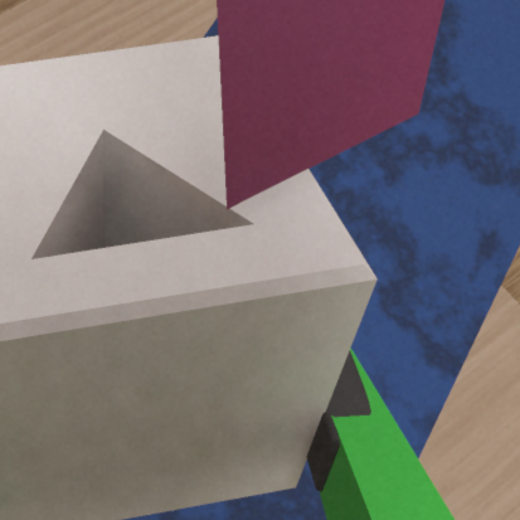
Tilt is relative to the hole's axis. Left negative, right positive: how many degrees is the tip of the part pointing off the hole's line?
8°
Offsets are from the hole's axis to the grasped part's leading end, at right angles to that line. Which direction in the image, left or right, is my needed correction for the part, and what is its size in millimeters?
Left, 13.0 mm
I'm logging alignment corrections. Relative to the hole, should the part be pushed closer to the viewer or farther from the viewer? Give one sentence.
It should be pushed closer to the viewer.
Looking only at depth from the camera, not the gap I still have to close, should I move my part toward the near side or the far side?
Toward the near side.
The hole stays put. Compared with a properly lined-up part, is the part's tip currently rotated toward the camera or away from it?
The tip is rotated 9° away from the camera.
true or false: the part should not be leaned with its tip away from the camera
true
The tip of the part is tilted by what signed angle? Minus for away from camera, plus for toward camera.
-9°
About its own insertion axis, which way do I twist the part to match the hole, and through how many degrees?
Clockwise, through 13 degrees.
